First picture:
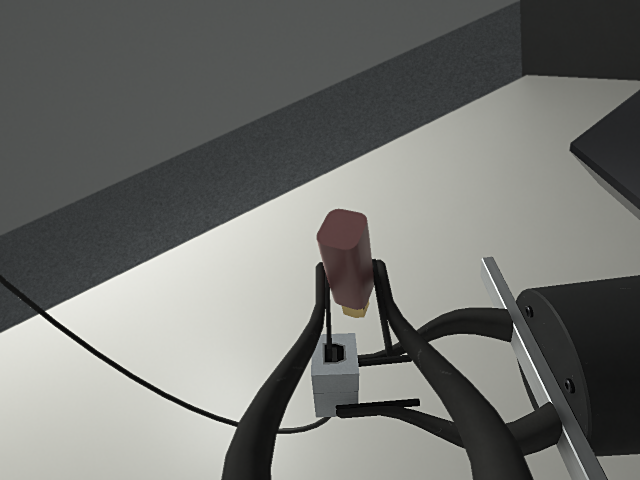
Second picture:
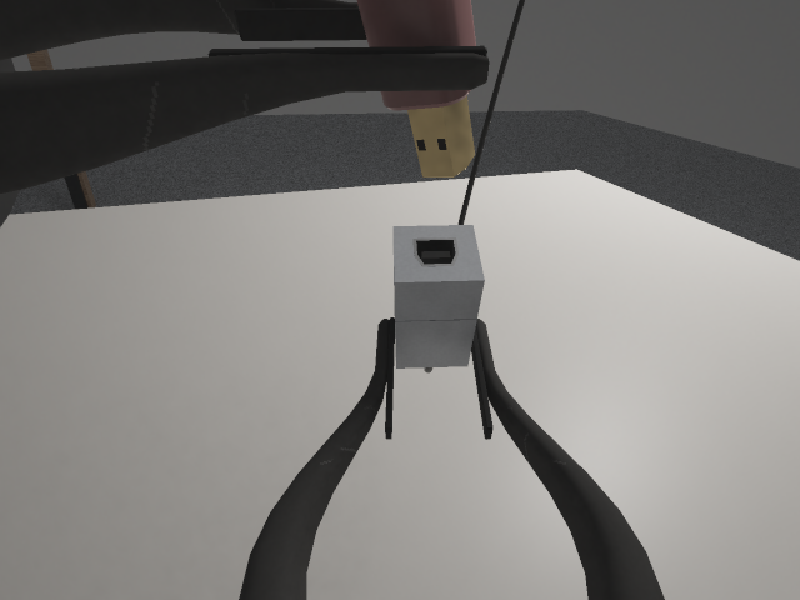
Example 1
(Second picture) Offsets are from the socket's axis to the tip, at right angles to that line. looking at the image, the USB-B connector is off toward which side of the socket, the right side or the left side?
the right side
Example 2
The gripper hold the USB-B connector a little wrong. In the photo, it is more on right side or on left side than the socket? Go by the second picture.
Right side
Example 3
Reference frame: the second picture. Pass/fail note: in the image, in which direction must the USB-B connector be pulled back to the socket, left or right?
Left
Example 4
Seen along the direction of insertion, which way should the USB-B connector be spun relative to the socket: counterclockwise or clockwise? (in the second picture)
It should be spun counterclockwise.
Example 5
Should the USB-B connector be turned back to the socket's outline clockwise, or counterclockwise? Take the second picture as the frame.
counterclockwise
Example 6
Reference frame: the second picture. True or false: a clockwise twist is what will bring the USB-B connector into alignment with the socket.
False
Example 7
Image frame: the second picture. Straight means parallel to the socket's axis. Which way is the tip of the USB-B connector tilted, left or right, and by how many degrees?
Right, 14.3 degrees
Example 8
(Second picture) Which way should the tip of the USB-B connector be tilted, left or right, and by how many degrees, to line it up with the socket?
Left, 14.3 degrees
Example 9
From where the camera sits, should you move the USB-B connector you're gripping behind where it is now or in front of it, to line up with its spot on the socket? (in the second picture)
Behind
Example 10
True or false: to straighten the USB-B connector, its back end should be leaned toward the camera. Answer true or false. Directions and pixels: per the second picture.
true
